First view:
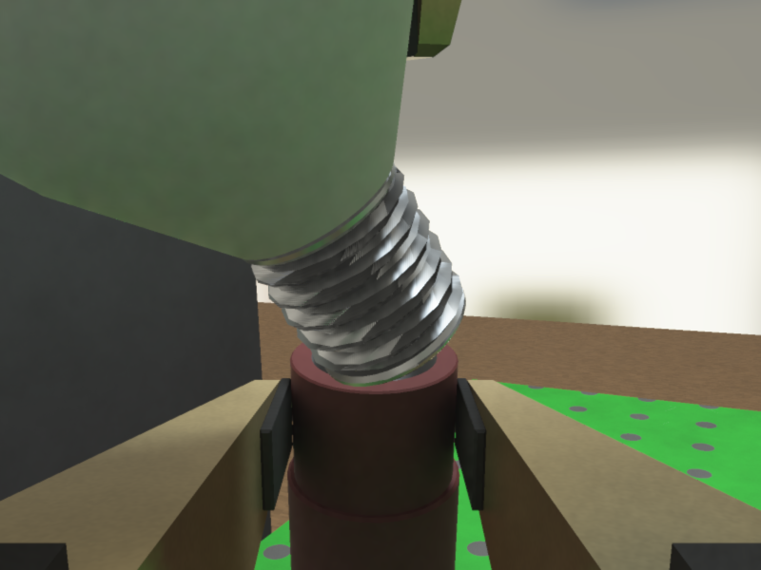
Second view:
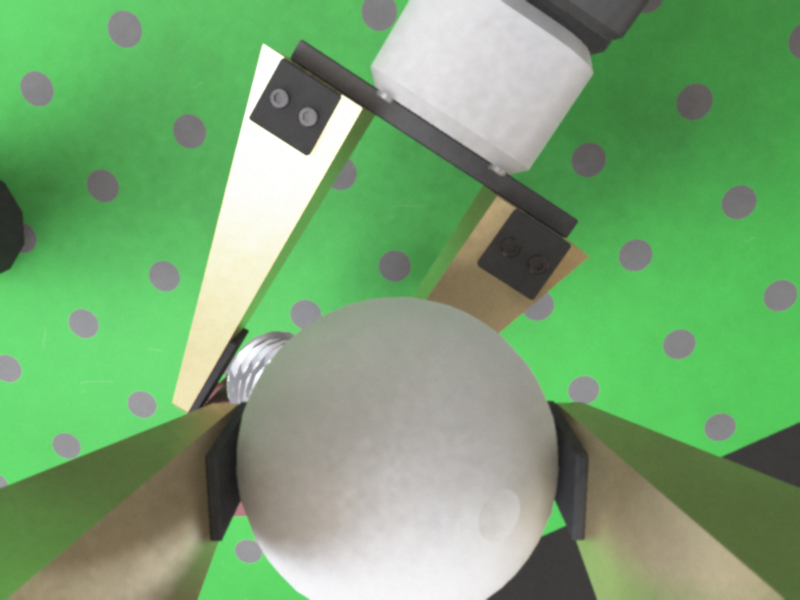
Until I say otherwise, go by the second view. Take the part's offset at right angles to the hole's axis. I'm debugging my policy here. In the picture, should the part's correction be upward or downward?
Downward
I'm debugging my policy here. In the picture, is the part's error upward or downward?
Upward
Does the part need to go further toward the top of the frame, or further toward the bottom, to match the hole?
Further toward the bottom
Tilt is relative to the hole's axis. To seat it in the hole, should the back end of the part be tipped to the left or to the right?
left
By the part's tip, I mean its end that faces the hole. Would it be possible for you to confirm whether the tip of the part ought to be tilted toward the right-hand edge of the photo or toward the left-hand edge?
It ought to be tilted toward the right-hand edge.
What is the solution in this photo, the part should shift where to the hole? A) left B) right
A
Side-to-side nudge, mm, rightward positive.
-14.6 mm
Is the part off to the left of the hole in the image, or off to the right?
It's off to the right.
